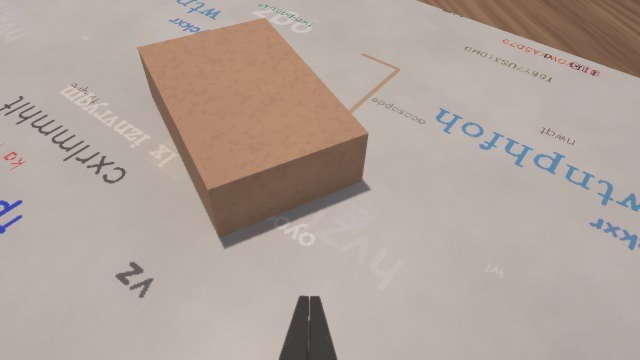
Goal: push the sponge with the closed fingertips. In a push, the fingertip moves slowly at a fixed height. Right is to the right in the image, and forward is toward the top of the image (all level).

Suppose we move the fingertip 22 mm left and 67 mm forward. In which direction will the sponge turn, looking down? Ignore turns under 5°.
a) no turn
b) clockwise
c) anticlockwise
a

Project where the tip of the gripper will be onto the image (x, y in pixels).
(259, 153)

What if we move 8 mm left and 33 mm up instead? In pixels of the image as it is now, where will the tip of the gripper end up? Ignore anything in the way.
(279, 242)
